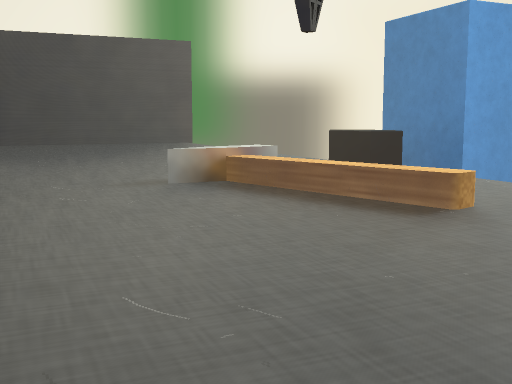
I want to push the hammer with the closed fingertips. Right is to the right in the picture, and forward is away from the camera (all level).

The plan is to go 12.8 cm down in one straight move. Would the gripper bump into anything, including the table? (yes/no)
yes
